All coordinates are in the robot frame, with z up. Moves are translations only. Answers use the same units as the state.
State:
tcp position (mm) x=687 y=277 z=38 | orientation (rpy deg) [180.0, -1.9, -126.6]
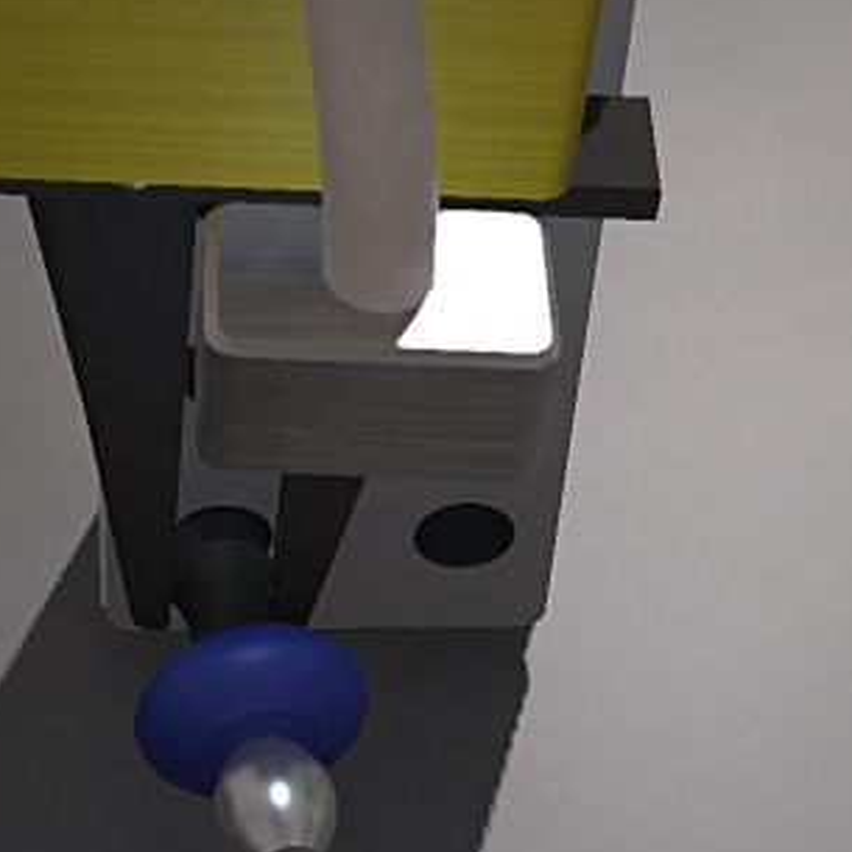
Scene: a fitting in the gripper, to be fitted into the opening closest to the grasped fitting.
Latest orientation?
[180.0, -1.9, -126.6]
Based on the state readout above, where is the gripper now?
x=687 y=277 z=38
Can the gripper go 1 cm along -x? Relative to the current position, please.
x=-10 y=0 z=0
